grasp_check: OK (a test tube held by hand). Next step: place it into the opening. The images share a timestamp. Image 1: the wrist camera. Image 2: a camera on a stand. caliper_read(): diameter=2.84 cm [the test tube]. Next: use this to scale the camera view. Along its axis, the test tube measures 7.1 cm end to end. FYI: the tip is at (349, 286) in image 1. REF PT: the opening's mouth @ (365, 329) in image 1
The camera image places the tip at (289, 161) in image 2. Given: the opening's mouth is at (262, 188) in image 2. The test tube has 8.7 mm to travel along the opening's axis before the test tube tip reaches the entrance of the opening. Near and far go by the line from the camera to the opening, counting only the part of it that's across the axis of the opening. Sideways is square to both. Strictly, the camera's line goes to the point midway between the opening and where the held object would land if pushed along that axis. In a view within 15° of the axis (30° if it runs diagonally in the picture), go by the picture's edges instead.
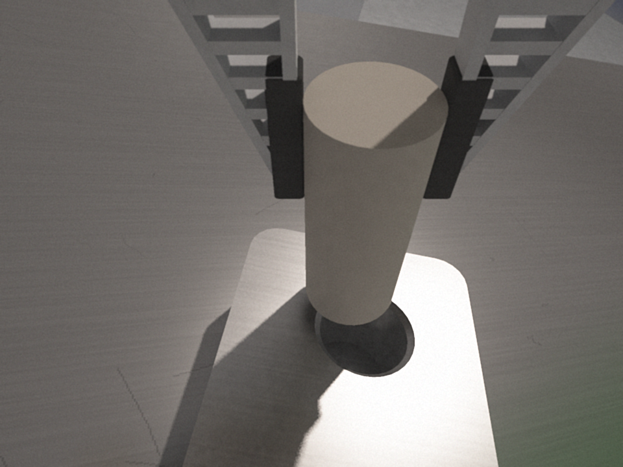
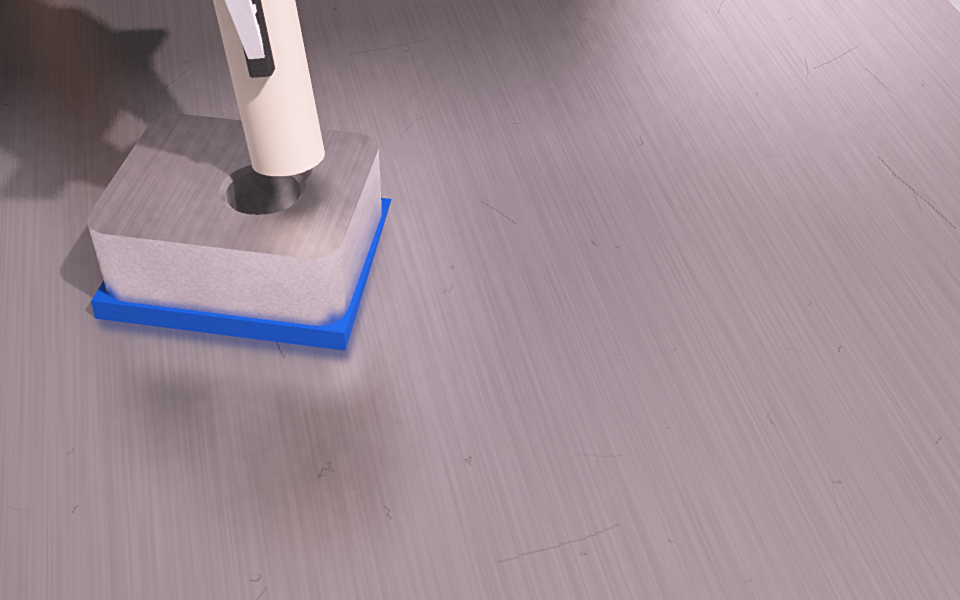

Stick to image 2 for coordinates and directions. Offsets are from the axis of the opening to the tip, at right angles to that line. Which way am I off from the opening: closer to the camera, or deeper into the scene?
Deeper into the scene.

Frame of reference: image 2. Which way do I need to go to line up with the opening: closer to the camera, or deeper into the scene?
Closer to the camera.

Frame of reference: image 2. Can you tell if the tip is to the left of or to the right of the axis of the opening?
right

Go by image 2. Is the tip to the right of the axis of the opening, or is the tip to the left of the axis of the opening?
right

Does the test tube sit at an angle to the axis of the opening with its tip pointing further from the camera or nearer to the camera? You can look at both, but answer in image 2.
nearer

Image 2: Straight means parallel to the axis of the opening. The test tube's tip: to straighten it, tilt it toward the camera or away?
Away, by 10.3°.

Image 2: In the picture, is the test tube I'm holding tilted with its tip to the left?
No

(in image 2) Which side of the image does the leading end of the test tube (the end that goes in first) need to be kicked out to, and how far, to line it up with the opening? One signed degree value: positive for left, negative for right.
4.7°
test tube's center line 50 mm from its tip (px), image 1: (364, 175)
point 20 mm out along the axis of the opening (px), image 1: (381, 292)
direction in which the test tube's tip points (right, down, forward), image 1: [0.00, 0.61, 0.79]
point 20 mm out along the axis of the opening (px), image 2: (256, 145)
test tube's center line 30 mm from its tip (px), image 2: (273, 89)
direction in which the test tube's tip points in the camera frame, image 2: [0.10, 0.83, 0.55]
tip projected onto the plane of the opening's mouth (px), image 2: (291, 179)
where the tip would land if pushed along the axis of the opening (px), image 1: (343, 302)

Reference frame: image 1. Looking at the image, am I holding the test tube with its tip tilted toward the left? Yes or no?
No

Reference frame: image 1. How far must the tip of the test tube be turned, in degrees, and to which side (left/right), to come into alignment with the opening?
5.5 degrees, left
